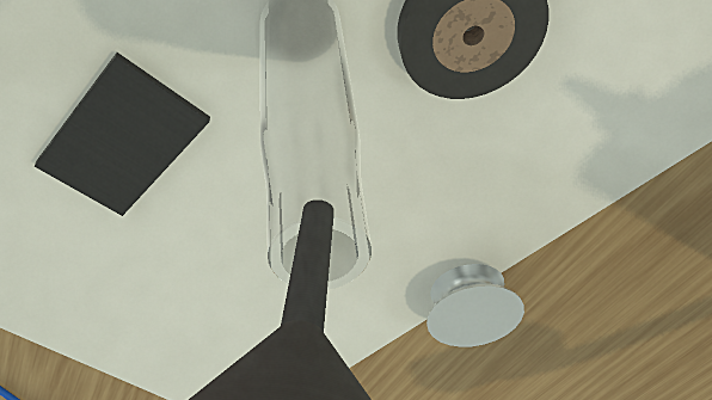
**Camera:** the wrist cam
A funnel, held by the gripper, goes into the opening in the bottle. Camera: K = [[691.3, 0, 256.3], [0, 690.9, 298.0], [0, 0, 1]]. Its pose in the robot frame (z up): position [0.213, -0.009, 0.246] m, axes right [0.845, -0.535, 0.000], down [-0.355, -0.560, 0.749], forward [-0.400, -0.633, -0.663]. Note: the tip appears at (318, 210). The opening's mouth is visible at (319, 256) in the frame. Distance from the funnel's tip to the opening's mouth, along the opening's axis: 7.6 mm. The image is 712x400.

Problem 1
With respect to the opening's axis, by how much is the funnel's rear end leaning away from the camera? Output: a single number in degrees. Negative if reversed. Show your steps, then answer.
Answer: Tip at (318, 210)
30 mm back along its center line: (300, 336)
If it were straight, that would be at (329, 326)
The difference has a component of 10.7 px further from the camera
At about 3.59 px/mm, that's 10.7 / 3.59 = 3.0 mm
Its rear end leans asin(3.0 / 30) = 6° that way, so its tip points nearer to the camera
=> +6
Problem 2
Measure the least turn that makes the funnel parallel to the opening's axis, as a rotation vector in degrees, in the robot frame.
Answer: [-1, 11, 0]
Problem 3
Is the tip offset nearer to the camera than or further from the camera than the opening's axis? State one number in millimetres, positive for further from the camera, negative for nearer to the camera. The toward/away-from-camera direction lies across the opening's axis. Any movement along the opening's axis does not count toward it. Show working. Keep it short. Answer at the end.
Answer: Tip at (318, 210), opening at (319, 256)
Gap along the axis ≈ 7.6 mm
Pushed straight in, it lands at (316, 186)
Its miss has a component of 70.5 px nearer to the camera
Scale that way ≈ 3.38 px/mm
Offset = 70.5 / 3.38 = 20.9 mm
=> -20.9
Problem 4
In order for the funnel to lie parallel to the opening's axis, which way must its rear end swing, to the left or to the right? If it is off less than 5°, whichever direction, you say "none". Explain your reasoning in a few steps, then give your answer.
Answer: Tip at (318, 210)
30 mm back along its center line: (300, 336)
If it were straight, that would be at (329, 326)
The difference has a component of 29.2 px to the left
At about 5.77 px/mm, that's 29.2 / 5.77 = 5.1 mm
Its rear end leans asin(5.1 / 30) = 10° that way, so its tip points to the right
=> Right
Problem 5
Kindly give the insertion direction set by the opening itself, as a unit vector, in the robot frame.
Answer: [0.00, 0.00, -1.00]
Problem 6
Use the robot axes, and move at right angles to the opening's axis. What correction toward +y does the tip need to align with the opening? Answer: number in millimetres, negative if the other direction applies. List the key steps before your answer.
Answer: Move to the right ≈ -0.7 mm, along [0.91, -0.42, 0.00]
Move further from the camera ≈ 20.9 mm, along [-0.42, -0.91, 0.00]
y: -0.7 × -0.42 + 20.9 × -0.91 = -18.7 mm
=> -18.7
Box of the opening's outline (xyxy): [281, 228, 358, 282]
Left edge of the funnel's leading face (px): (303, 210)
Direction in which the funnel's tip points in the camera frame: [0.15, -0.81, 0.56]
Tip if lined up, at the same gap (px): (321, 281)
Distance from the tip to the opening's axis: 20.9 mm
